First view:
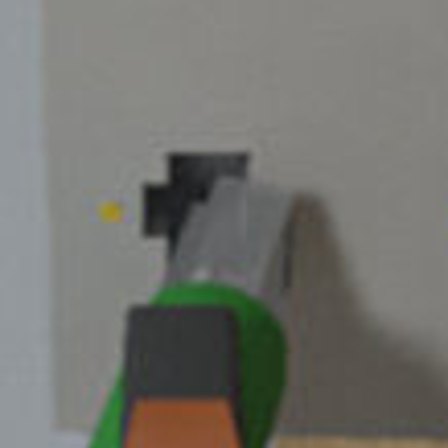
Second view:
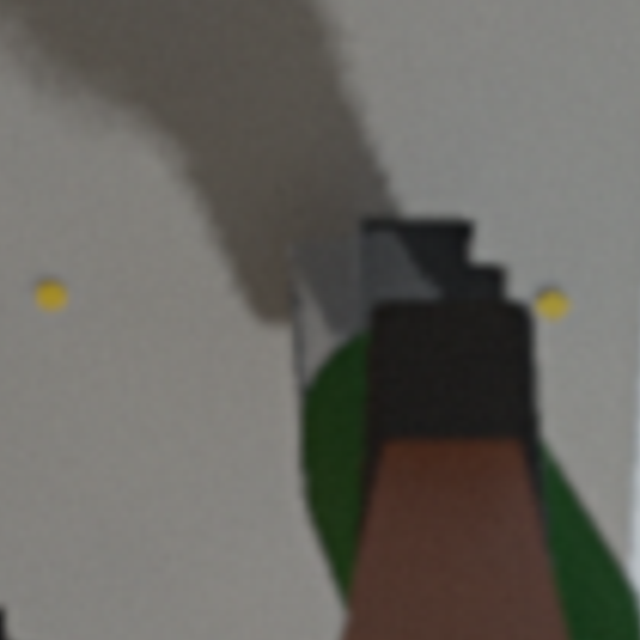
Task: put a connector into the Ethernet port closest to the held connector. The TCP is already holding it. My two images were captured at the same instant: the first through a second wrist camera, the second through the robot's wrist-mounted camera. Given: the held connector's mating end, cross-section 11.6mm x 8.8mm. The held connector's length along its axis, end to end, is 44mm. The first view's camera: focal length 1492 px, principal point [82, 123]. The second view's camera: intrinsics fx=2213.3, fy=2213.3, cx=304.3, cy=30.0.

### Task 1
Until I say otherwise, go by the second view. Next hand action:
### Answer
Swing the connector's rear end 14° left and 9° farther from the camera, pivoting on its leading end. Shift the connector 4.3 mm right. Then slide it straight in.
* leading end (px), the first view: [256, 231]
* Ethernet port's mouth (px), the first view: [206, 212]
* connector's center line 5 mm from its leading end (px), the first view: [243, 267]
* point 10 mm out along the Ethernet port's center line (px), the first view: [208, 273]
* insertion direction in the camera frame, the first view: [0.06, -0.46, 0.89]
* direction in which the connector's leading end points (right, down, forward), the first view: [0.30, -0.57, 0.76]
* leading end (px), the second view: [343, 321]
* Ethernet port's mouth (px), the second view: [414, 300]
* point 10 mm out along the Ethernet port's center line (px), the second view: [412, 396]
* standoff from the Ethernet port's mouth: 2.8 mm
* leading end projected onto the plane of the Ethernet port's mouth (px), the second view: [345, 295]
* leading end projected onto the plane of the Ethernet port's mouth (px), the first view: [255, 215]
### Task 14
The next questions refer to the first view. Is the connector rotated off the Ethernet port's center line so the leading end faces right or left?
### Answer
right
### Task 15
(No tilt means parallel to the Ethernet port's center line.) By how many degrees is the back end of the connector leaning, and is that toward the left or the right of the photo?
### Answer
15°, toward the left.
